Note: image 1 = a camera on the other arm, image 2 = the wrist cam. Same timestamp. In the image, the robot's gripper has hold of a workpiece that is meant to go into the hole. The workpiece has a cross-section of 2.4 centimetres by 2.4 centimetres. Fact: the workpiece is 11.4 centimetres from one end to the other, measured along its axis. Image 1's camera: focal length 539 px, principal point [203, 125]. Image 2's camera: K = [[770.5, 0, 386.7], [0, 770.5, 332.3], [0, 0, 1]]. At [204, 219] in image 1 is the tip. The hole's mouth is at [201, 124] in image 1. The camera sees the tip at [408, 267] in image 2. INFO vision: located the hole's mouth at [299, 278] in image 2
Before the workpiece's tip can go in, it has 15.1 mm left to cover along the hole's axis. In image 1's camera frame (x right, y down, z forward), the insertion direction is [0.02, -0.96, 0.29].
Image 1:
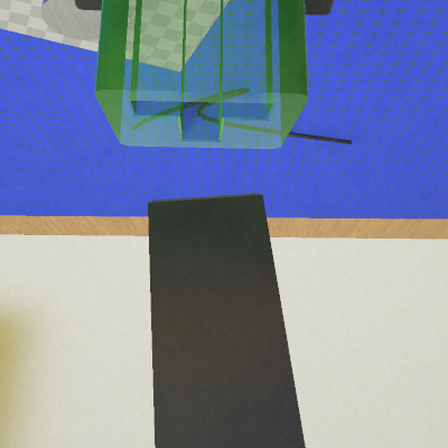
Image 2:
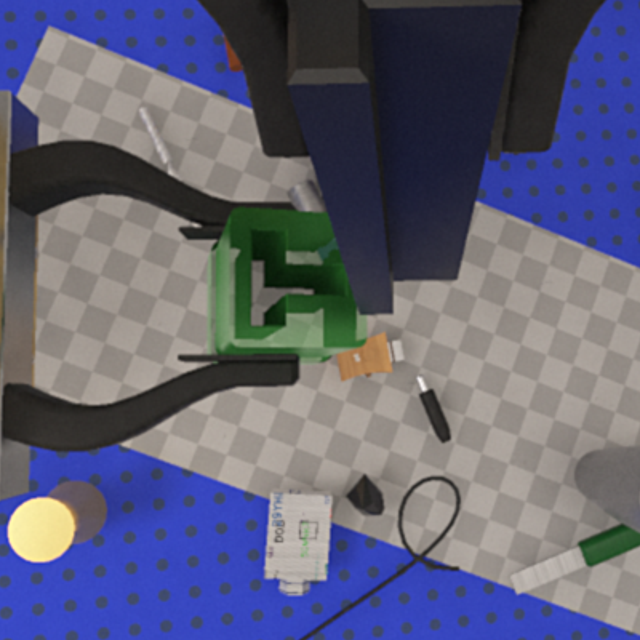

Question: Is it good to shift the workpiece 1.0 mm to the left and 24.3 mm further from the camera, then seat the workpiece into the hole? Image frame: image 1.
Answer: Not yet. That move goes the wrong way. Tilt the workpiece's back end 6 degrees to the left and 18 degrees further from the camera, pivoting on its tip. Shift the workpiece 1.0 mm to the left and 24.3 mm nearer to the camera. Then slide it straight in.
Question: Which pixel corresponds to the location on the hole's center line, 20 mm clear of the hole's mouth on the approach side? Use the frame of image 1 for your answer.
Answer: [198, 229]
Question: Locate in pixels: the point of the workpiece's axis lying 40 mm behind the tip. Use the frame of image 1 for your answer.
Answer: [222, 417]
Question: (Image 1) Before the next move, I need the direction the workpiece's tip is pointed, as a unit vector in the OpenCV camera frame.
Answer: [-0.09, -0.81, 0.58]
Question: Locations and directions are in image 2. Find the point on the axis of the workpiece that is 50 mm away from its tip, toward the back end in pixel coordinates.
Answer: [407, 194]
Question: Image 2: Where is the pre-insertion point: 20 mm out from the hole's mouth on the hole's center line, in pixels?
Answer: [315, 265]
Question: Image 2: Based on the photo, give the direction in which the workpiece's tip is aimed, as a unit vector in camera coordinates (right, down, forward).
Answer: [0.03, 0.19, 0.98]
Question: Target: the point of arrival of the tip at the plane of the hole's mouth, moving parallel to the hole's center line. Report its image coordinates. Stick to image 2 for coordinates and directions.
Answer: [390, 277]
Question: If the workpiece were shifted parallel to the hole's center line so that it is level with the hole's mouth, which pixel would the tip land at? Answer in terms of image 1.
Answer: [205, 154]
